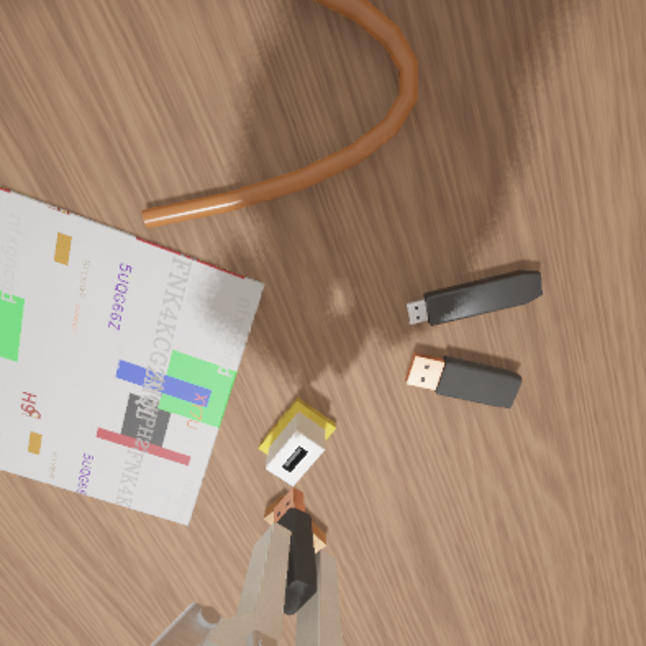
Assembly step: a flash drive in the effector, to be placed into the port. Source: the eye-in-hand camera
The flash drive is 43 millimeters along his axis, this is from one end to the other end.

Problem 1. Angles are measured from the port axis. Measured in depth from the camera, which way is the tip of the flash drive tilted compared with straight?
Toward the camera

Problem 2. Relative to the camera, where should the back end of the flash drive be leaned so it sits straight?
Toward the camera

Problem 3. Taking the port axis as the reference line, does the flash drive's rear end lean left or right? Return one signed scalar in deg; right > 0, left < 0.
6

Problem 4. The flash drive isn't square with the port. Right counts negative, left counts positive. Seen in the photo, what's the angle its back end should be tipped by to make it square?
6°

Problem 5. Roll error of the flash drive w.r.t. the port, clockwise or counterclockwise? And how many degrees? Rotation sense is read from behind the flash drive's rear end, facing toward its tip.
1 degree counterclockwise
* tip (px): (288, 500)
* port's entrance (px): (294, 459)
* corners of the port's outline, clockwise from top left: (299, 445), (309, 452), (290, 473), (280, 467)
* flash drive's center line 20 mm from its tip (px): (290, 541)
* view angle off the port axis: 30 degrees
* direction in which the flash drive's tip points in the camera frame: [-0.07, -0.54, 0.84]
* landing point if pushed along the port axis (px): (292, 458)
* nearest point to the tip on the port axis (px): (290, 501)
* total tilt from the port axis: 8 degrees
